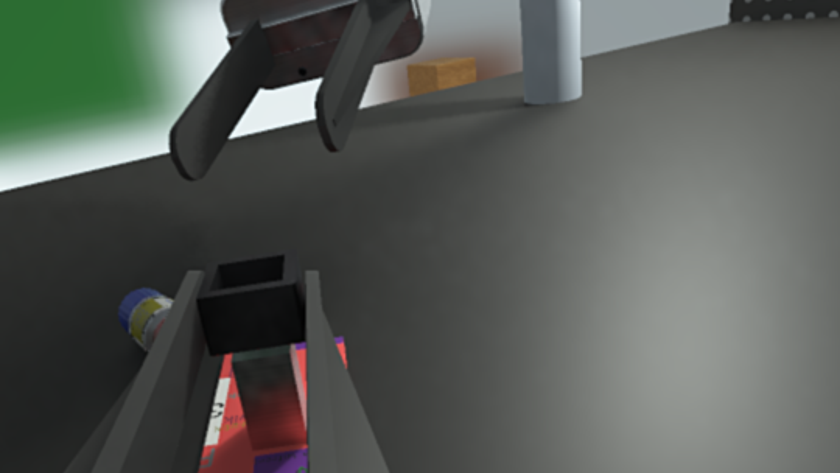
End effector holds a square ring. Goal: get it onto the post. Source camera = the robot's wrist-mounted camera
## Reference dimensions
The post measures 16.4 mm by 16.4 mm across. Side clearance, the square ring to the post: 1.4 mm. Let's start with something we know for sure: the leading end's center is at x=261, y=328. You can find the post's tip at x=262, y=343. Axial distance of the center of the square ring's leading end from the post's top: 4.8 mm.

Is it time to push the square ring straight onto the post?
Yes. It's lined up and straight, so slide it straight on.

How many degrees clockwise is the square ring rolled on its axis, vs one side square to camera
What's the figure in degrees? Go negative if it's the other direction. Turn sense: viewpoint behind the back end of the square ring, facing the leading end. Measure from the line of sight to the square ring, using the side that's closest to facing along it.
8.8

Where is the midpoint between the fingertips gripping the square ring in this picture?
x=256, y=296

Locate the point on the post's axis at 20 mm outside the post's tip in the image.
x=247, y=278

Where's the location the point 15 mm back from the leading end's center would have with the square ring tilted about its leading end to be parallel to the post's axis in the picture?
x=250, y=279

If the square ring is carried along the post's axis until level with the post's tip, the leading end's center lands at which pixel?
x=264, y=343
